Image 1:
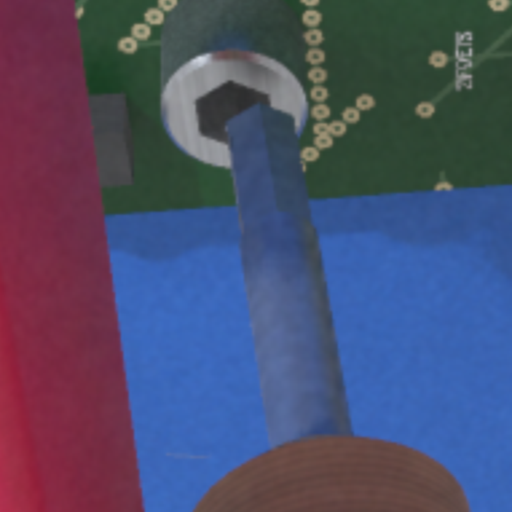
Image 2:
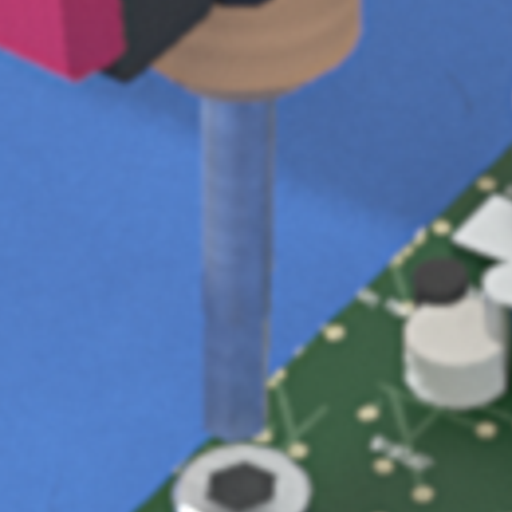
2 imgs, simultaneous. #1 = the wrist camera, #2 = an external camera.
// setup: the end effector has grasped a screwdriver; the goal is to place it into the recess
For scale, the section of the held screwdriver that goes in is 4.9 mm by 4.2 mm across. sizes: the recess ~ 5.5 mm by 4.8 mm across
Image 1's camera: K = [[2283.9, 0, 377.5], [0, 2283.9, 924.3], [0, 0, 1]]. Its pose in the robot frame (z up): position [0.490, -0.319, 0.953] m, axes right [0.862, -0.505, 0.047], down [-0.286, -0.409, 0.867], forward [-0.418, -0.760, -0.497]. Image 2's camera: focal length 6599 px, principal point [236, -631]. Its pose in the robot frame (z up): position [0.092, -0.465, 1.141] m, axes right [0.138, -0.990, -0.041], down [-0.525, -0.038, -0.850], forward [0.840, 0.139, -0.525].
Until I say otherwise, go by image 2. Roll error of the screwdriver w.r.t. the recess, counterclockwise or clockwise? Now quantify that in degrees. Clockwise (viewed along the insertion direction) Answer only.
Clockwise, 3°

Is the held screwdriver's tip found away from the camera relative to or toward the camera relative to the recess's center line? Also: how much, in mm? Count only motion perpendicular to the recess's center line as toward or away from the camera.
Away, 2 mm

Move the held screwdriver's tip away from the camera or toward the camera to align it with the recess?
Toward

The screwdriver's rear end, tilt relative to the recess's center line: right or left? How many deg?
Right, 3°

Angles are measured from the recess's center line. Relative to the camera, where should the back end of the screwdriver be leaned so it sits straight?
Toward the camera

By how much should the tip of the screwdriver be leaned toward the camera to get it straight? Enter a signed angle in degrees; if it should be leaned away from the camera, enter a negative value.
-4°

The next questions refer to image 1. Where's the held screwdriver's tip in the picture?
[260, 130]

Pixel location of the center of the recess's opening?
[234, 115]

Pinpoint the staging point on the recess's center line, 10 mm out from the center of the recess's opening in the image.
[236, 226]

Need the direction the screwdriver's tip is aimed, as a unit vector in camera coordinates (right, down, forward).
[-0.14, -0.86, 0.50]

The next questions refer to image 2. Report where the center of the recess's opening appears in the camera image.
[241, 486]

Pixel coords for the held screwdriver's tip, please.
[235, 425]

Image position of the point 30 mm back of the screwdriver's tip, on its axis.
[240, 63]

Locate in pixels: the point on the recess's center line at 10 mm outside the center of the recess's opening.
[235, 375]

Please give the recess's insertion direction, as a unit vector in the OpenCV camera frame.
[0.04, 0.85, 0.53]

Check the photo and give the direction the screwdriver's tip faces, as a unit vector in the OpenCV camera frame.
[-0.01, 0.89, 0.46]

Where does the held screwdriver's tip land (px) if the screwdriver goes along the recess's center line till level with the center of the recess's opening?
[237, 463]

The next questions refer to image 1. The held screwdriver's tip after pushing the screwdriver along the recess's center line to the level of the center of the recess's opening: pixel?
[259, 92]
